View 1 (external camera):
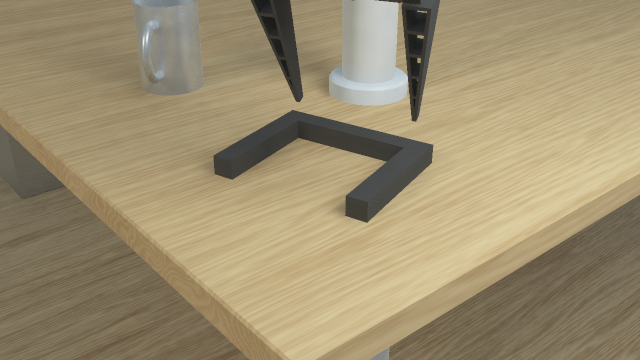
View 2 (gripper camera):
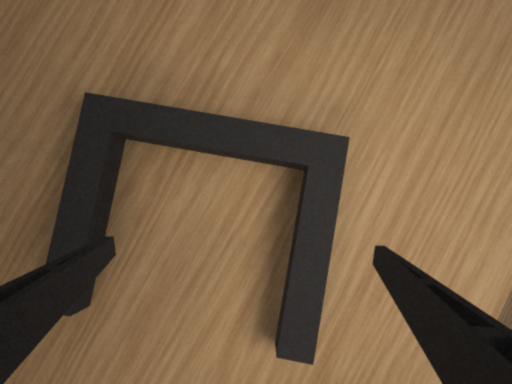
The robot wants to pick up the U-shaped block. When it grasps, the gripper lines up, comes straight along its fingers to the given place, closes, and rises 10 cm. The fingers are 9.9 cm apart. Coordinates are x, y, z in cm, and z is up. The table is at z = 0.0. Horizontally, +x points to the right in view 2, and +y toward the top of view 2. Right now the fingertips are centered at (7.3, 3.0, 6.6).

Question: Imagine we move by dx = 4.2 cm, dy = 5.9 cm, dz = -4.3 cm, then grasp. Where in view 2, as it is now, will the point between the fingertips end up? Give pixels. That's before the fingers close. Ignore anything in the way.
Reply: (326, 130)

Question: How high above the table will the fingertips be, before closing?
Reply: 2.4 cm

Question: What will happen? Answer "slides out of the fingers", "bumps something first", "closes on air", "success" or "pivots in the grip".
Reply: closes on air

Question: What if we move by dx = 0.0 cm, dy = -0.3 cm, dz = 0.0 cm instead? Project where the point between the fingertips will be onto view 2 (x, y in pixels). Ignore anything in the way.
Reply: (242, 258)

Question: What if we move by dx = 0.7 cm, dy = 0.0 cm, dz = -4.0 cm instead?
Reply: (262, 240)

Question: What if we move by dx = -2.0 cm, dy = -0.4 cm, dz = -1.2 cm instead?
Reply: (196, 256)

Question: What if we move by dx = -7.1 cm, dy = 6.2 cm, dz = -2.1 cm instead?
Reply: (98, 112)

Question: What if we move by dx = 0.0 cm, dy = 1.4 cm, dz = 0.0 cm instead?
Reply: (242, 212)

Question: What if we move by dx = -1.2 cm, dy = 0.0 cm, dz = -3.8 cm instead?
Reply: (225, 240)

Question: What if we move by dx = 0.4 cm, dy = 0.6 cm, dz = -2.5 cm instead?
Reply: (255, 230)
